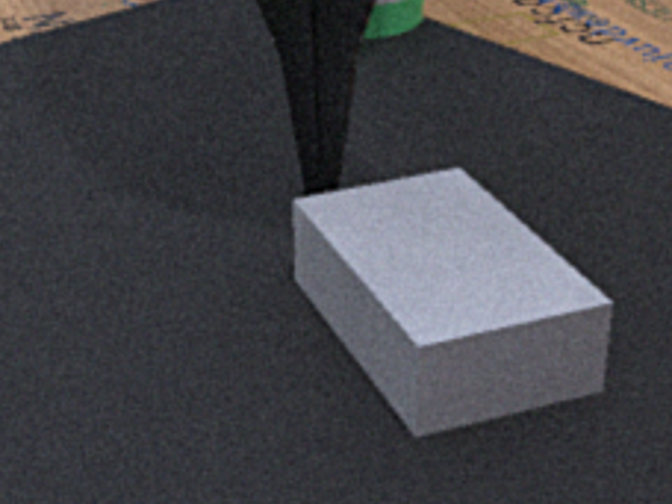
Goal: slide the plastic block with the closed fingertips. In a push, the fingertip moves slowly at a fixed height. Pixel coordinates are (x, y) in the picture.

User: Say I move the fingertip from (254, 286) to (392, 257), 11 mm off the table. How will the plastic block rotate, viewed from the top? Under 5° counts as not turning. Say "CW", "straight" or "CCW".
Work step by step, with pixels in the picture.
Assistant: In the picture, it goes mostly right.
The center of mass is at (439, 290). Projected to the push's height, it's at (439, 300).
The push's line passes above the center of mass.
Pushing right, above the center of mass, turns it clockwise.
Answer: CW
